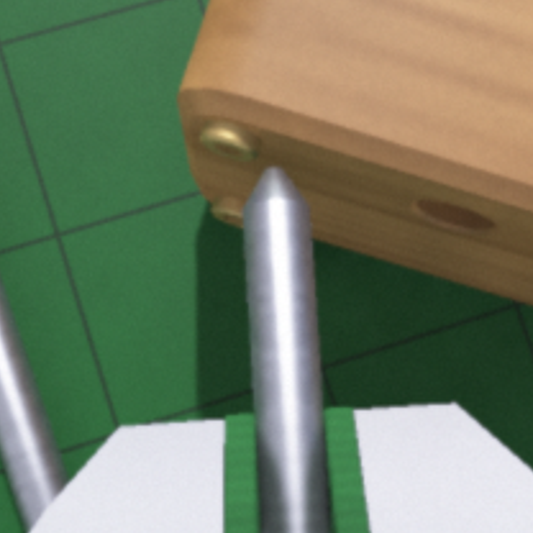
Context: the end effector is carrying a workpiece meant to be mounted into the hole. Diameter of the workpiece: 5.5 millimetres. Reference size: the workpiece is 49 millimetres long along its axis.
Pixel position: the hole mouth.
(454, 218)
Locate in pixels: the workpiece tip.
(273, 170)
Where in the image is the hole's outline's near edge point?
(460, 208)
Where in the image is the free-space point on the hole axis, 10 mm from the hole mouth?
(423, 325)
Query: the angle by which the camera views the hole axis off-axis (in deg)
74°
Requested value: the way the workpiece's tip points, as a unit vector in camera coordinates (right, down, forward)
[-0.08, -0.98, 0.18]
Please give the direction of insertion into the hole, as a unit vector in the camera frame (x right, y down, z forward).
[0.28, -0.94, 0.20]
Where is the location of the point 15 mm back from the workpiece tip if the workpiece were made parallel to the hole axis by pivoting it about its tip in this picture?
(218, 341)
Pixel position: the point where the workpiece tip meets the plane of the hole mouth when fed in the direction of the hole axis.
(282, 143)
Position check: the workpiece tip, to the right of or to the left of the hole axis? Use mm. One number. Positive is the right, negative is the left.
-15.9
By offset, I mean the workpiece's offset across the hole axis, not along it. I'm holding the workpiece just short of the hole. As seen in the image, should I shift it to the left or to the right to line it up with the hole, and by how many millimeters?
To the right, 15.9 mm
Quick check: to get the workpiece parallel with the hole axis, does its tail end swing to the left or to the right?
left
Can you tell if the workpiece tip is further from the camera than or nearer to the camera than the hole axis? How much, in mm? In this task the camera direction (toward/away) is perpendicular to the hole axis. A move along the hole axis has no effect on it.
nearer, 6.1 mm
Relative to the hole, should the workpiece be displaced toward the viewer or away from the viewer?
Away from the viewer
